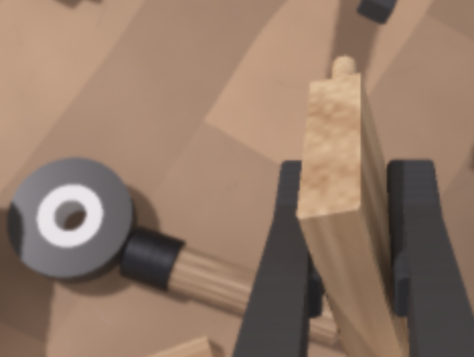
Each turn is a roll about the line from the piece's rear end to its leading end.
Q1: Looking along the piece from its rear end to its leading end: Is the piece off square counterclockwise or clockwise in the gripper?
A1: Counterclockwise
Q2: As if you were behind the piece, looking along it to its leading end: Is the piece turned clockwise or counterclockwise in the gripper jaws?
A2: Counterclockwise
